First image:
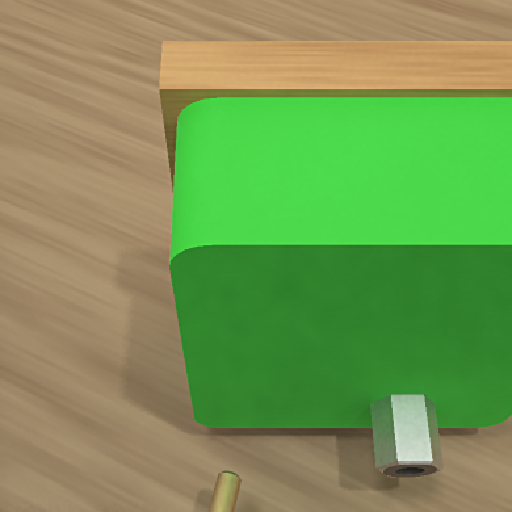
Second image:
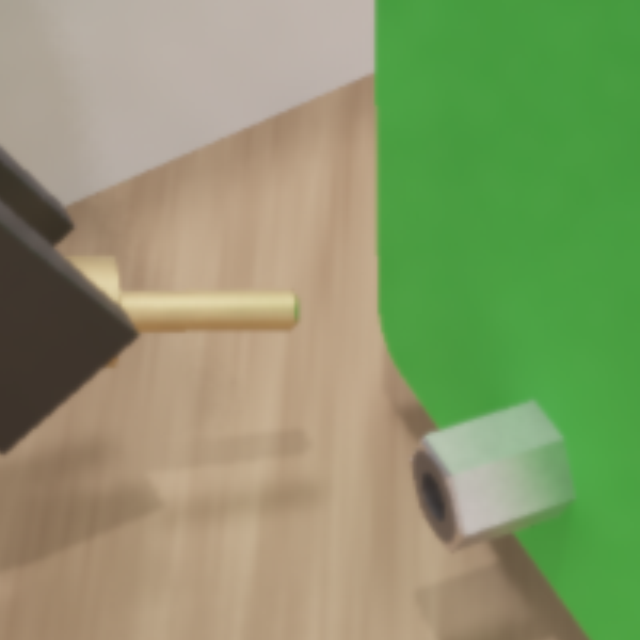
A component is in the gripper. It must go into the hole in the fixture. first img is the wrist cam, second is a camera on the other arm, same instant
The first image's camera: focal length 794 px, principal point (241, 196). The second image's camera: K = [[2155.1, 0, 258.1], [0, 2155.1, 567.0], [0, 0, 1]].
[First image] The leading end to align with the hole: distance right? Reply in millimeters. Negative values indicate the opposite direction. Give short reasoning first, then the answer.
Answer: Leading end at (230, 474), hole at (409, 470)
Gap along the axis ≈ 0.5 mm
Pushed straight in, it lands at (230, 471)
Its miss has a component of 179.3 px left
Scale that way ≈ 6.1 px/mm
Offset = 179.3 / 6.1 = 29.4 mm
So: 29.4
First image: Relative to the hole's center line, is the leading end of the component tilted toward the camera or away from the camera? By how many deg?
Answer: 11° away
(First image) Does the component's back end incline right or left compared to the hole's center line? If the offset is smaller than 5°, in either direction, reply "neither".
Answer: Left
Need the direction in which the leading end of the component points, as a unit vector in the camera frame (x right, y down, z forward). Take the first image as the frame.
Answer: [0.24, -0.72, 0.65]
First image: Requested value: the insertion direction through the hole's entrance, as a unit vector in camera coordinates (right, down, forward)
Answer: [0.00, -0.84, 0.54]
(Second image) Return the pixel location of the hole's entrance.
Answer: (433, 496)
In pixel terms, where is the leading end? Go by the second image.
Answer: (296, 309)
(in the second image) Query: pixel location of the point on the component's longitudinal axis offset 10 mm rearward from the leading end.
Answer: (195, 311)
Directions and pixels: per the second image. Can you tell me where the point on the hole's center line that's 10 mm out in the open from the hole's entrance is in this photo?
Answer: (330, 530)
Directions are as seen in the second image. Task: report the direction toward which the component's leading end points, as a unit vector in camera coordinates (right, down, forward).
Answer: [0.98, -0.03, 0.18]
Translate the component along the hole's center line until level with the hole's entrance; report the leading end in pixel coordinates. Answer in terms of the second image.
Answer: (301, 308)
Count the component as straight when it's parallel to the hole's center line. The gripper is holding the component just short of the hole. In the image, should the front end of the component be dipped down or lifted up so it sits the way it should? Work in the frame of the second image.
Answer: up
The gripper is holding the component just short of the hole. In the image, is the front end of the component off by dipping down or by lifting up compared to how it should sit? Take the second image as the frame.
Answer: down
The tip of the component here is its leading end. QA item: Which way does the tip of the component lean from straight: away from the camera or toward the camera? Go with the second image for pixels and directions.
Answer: The tip leans 4° toward the camera.
